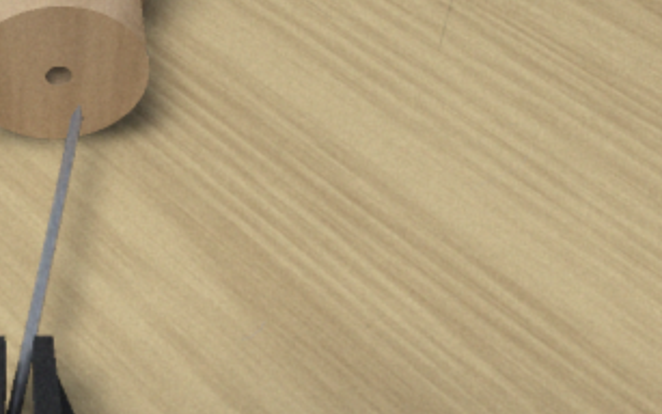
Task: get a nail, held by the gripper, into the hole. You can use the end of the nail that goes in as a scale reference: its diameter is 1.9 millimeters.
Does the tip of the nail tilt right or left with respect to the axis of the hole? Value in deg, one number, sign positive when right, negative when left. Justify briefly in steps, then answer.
Tip at (79, 105)
50 mm back along its center line: (23, 370)
If it were straight, that would be at (99, 376)
The difference has a component of 75.7 px left
At about 7.5 px/mm, that's 75.7 / 7.5 = 10.1 mm
Its rear end leans asin(10.1 / 50) = 12° that way, so its tip points right
Final answer: 12

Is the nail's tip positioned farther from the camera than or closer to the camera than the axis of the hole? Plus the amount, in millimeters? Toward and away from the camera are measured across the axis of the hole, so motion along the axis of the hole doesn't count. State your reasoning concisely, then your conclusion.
Tip at (79, 105), hole at (58, 76)
Gap along the axis ≈ 3.0 mm
Pushed straight in, it lands at (78, 92)
Its miss has a component of 17.6 px farther from the camera
Scale that way ≈ 4.35 px/mm
Offset = 17.6 / 4.35 = 4.0 mm
Final answer: 4.0 mm farther

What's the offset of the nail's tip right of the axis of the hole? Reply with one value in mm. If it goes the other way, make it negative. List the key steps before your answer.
Tip at (79, 105), hole at (58, 76)
Gap along the axis ≈ 3.0 mm
Pushed straight in, it lands at (78, 92)
Its miss has a component of 18.5 px right
Scale that way ≈ 6.14 px/mm
Offset = 18.5 / 6.14 = 3.0 mm
Final answer: 3.0

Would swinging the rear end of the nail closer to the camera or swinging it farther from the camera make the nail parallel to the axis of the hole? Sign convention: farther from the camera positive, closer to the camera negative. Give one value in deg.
1

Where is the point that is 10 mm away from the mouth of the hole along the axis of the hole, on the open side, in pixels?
(61, 121)

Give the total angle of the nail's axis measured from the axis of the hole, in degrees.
12
